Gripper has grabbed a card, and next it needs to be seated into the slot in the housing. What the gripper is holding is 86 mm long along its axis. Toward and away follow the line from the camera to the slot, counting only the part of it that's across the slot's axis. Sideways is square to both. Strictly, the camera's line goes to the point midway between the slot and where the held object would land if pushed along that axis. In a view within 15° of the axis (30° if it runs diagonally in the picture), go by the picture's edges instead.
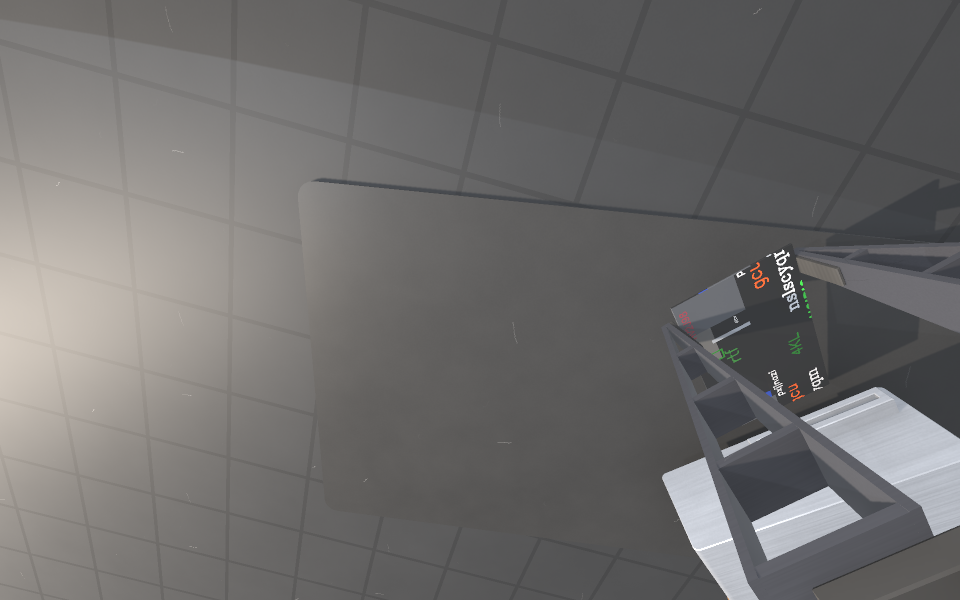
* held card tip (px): (776, 408)
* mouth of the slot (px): (815, 420)
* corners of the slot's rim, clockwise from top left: (756, 440), (873, 393), (879, 397), (760, 445)
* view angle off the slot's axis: 42.5°
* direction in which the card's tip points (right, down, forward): [0.52, 0.76, 0.38]
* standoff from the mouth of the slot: 11.9 mm
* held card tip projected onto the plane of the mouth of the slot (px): (784, 424)
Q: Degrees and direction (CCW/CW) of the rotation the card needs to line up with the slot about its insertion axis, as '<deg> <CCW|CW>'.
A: 6.0 CW
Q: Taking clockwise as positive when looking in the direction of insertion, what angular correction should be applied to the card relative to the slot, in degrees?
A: 6.0°
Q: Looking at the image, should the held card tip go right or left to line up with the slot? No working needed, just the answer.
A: right
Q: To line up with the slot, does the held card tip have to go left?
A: no
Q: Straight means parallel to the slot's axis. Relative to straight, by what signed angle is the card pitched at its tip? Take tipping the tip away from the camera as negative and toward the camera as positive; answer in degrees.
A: -4.9°
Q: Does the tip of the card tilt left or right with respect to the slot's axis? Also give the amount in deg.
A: left, 5.1°
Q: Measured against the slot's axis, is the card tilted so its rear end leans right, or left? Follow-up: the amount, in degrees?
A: right, 5.1°
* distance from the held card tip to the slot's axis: 12.8 mm
